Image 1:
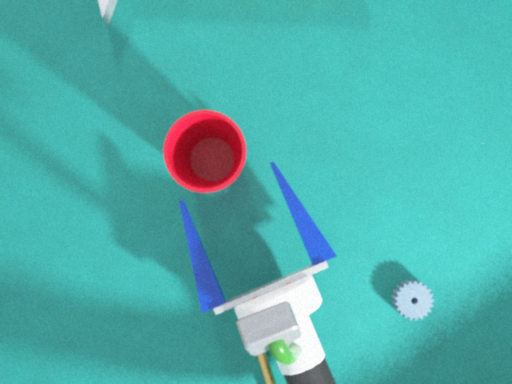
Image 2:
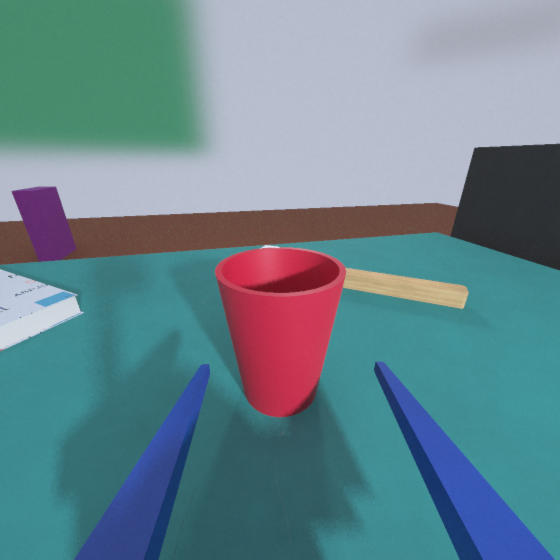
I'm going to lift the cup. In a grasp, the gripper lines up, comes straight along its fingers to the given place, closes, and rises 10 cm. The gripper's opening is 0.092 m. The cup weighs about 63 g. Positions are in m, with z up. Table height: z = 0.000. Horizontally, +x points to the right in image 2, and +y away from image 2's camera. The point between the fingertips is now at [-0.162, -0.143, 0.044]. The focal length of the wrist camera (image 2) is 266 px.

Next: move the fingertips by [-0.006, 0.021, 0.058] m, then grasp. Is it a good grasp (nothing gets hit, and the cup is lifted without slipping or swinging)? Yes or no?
No

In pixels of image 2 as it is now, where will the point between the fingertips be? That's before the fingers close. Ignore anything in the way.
[282, 255]

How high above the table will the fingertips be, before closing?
0.102 m
